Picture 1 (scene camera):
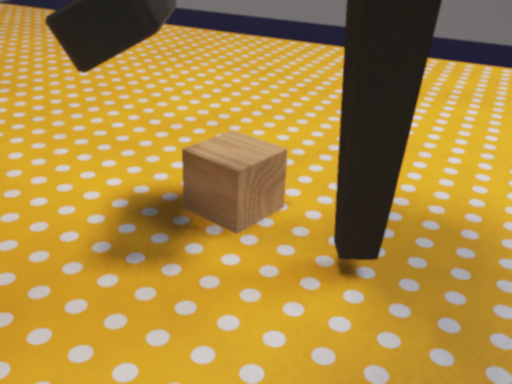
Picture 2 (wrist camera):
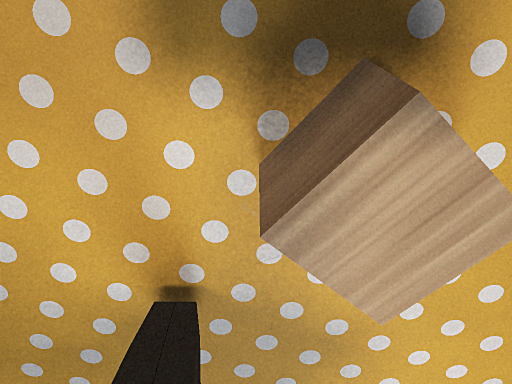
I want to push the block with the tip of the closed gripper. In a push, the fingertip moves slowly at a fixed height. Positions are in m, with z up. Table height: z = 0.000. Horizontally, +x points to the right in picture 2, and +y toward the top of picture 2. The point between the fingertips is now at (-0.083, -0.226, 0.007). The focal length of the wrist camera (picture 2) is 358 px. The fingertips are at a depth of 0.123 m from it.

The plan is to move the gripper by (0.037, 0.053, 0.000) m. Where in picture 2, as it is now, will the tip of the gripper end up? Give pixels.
(294, 177)

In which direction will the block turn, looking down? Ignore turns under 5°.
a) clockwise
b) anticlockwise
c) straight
a
